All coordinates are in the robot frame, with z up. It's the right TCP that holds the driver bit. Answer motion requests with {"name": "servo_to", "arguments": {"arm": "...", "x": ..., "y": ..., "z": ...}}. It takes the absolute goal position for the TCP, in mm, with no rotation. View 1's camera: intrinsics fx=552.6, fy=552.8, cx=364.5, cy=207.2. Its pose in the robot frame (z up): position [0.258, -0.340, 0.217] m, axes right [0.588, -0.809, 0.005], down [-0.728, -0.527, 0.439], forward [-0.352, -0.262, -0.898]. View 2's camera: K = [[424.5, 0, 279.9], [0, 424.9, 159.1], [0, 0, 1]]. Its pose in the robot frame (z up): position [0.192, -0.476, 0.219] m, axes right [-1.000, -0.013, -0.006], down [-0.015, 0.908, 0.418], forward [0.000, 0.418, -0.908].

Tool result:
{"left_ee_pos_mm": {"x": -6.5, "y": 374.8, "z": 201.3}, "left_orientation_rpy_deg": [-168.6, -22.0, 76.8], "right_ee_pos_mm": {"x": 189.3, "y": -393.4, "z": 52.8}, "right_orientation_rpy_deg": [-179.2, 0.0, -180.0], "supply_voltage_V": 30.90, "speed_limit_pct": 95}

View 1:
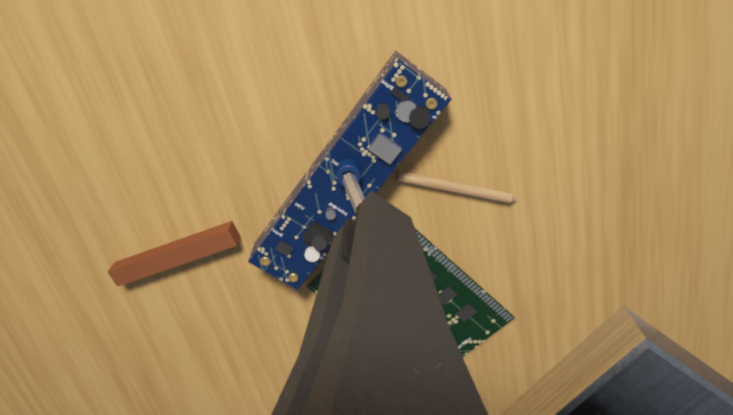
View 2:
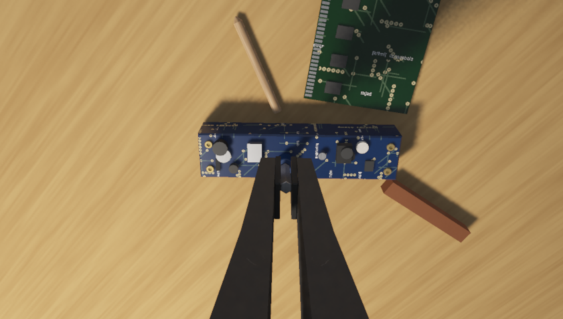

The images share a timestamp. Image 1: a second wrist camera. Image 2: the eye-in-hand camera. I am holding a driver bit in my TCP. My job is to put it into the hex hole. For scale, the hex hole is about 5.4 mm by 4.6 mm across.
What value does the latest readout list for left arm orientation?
[-168.6, -22.0, 76.8]
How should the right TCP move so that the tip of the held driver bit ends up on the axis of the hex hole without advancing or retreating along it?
{"name": "servo_to", "arguments": {"arm": "right", "x": 189.3, "y": -393.4, "z": 52.8}}
